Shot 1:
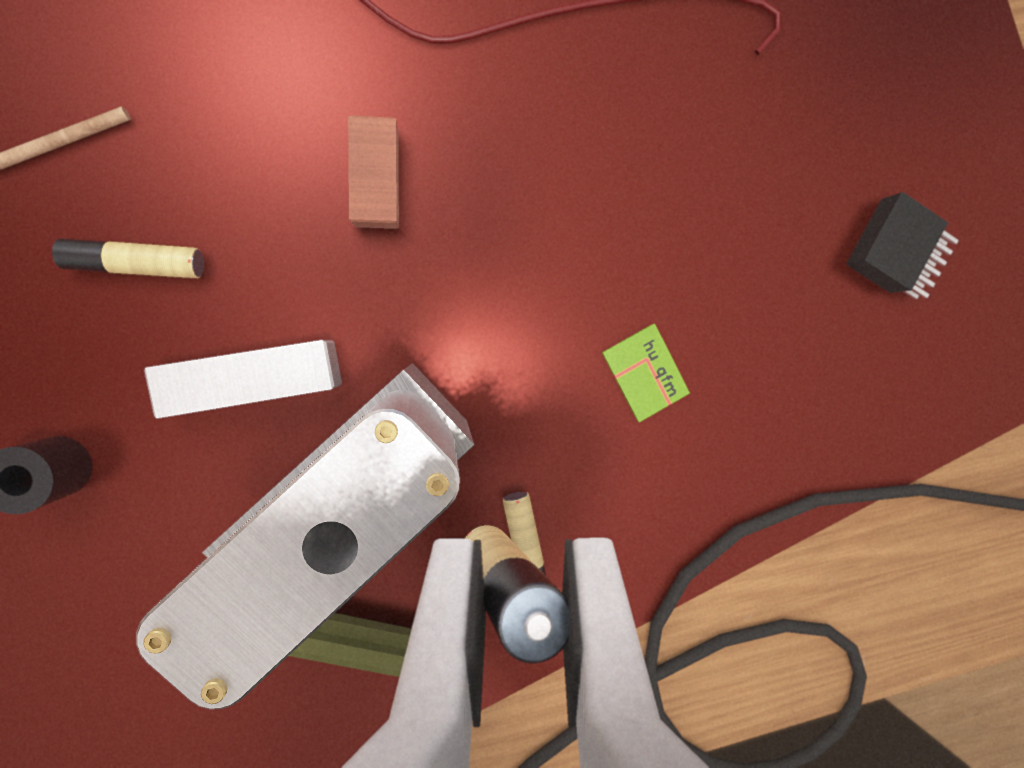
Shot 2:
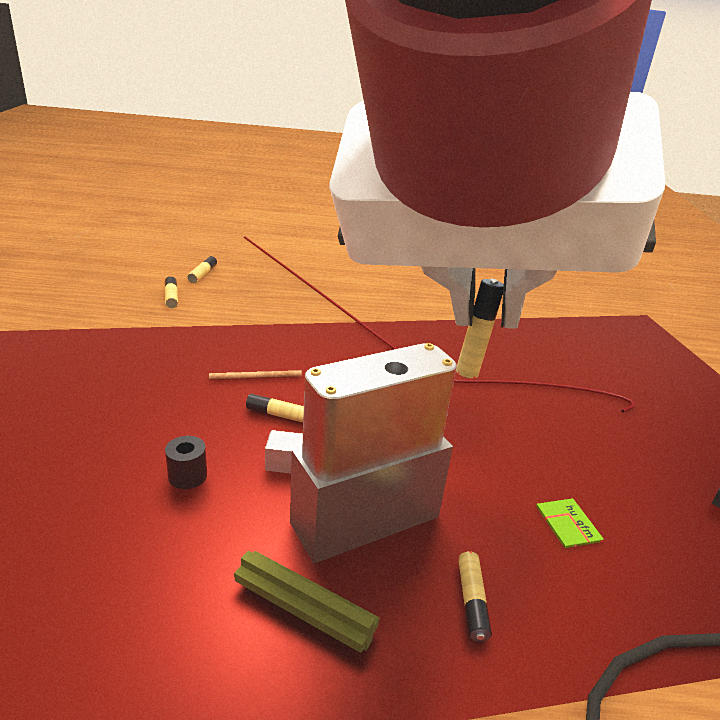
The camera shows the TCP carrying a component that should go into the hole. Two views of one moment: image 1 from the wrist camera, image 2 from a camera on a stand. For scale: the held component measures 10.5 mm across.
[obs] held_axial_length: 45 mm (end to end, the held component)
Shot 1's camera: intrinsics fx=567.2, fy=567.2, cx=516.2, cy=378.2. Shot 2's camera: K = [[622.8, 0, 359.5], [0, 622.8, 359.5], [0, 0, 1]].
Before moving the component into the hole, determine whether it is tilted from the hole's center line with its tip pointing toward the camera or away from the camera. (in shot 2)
Toward
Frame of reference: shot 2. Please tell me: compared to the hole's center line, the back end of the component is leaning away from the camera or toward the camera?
Away
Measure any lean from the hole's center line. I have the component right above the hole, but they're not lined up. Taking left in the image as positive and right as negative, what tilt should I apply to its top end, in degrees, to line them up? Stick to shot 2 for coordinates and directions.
5°
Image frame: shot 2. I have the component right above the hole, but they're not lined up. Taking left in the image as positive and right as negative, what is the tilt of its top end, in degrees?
-5°
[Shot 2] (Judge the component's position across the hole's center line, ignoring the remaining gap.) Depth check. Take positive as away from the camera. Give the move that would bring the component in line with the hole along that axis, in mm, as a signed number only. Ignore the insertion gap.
+2.2
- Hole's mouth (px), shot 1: (330, 547)
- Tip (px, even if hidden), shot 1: (485, 550)
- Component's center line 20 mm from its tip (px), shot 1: (503, 576)
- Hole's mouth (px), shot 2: (396, 368)
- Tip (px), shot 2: (466, 373)
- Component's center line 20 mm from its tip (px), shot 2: (478, 333)
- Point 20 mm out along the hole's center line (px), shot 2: (401, 331)
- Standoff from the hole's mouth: 4.7 mm
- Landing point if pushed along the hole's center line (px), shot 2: (465, 382)
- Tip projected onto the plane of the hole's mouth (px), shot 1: (484, 542)
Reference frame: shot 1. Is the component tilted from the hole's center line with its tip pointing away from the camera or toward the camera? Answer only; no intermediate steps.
Away
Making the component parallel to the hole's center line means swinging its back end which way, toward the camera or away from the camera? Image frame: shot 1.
Away
